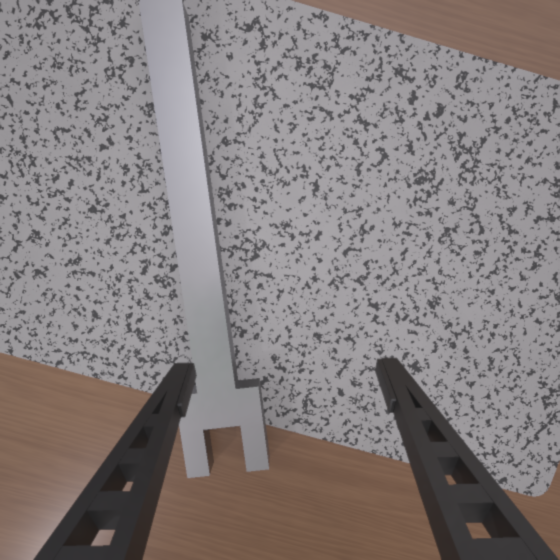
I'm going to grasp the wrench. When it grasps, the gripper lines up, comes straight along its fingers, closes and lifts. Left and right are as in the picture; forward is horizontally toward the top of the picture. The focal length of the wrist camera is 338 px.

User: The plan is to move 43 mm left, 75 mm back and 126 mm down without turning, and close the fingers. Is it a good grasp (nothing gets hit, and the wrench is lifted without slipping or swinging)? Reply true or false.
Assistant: false

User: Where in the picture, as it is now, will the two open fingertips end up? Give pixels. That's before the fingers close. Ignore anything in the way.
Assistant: [183, 407] and [260, 406]

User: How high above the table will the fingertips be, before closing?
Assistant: -18 mm

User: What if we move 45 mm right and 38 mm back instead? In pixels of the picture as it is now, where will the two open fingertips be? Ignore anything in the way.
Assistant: [346, 489] and [521, 486]

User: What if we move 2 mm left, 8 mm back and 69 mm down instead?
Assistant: [226, 334] and [332, 332]

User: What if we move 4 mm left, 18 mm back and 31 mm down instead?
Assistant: [206, 383] and [341, 379]

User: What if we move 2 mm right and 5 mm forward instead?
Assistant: [200, 351] and [381, 347]

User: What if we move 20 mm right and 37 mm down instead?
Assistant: [269, 335] and [400, 332]

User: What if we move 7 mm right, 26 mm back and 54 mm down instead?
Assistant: [241, 380] and [356, 377]

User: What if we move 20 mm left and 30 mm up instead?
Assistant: [64, 420] and [318, 414]
